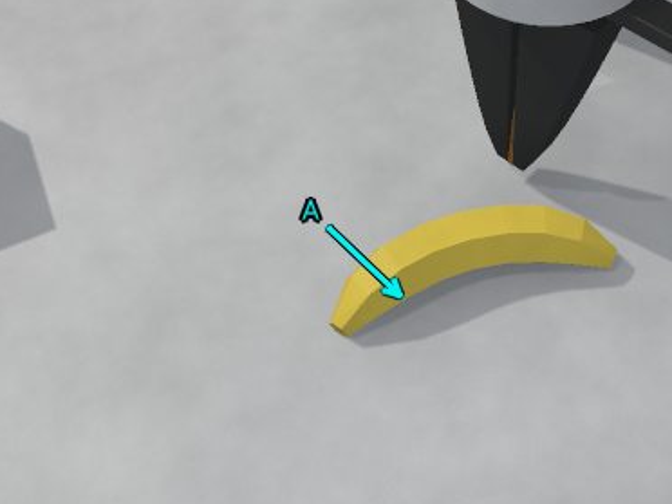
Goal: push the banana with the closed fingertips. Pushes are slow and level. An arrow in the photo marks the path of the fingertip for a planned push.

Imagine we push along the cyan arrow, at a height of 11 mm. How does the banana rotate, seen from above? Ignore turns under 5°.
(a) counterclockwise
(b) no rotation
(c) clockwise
a
